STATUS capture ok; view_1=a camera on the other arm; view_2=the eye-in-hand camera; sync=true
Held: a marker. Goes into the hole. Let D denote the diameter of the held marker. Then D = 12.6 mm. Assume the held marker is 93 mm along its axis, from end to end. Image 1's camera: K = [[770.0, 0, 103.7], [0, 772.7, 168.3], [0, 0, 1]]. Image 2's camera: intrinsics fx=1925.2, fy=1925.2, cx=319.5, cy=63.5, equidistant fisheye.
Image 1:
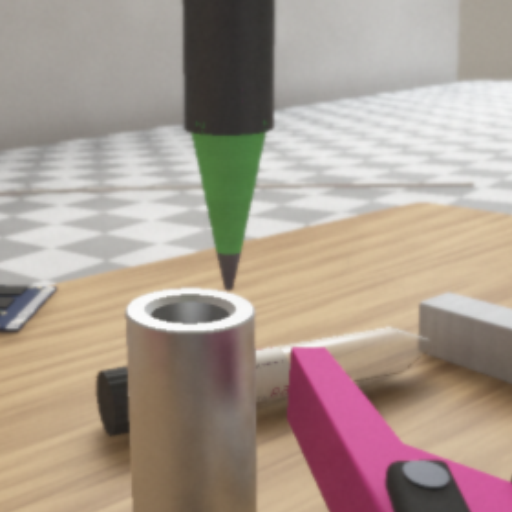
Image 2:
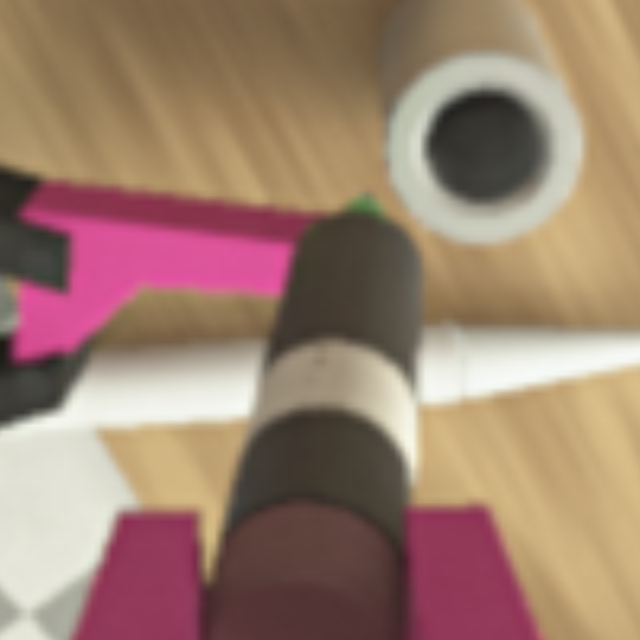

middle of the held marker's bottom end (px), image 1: (228, 289)
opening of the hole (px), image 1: (189, 308)
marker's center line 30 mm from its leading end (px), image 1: (228, 86)
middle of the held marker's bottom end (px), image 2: (366, 197)
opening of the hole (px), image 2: (483, 149)
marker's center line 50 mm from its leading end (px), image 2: (339, 381)
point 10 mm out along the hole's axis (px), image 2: (490, 176)
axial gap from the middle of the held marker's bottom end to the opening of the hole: 0.007 m
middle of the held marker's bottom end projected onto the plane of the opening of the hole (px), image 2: (366, 178)
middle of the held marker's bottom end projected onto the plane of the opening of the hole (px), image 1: (229, 333)
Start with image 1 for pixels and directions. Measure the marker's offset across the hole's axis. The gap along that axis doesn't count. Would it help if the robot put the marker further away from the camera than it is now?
Yes
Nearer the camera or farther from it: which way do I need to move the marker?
Farther from it.
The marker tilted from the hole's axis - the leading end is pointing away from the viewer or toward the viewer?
away
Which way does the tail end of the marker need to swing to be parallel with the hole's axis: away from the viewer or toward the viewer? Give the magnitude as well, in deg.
away, 3 deg
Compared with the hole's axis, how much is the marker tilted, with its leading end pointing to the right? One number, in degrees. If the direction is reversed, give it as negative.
-1
